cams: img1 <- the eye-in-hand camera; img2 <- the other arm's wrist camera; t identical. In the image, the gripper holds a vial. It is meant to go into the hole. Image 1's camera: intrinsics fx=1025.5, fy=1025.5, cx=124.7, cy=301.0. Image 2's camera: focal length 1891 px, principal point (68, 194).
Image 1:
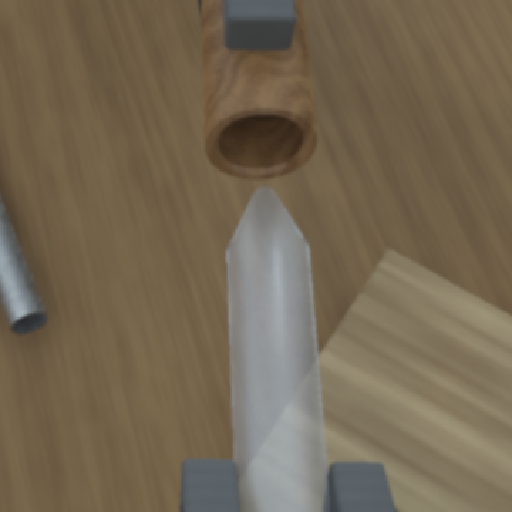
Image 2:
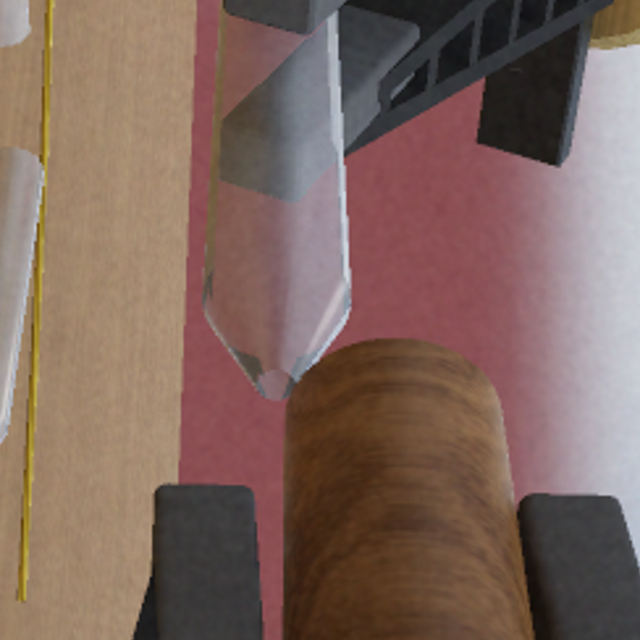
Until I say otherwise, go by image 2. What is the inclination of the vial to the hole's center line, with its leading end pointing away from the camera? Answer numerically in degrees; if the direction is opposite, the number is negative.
0
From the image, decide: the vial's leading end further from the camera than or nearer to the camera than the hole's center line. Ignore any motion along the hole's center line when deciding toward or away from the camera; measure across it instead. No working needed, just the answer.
nearer
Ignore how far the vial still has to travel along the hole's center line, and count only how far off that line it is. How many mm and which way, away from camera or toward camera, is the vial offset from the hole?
2.5 mm toward the camera.
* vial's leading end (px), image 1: (264, 192)
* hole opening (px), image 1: (260, 145)
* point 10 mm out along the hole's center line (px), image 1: (263, 195)
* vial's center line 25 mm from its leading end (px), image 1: (271, 323)
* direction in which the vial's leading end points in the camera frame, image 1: [0.02, -0.86, 0.51]
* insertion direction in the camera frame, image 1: [0.02, -0.86, 0.51]
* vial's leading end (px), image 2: (275, 385)
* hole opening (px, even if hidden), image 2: (392, 423)
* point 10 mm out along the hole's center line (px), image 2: (387, 348)
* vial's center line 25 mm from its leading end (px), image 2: (276, 218)
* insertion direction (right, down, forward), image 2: [-0.10, 0.55, -0.83]
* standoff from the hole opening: 2.0 mm
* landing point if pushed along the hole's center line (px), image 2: (275, 400)
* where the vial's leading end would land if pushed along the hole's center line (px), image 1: (263, 182)
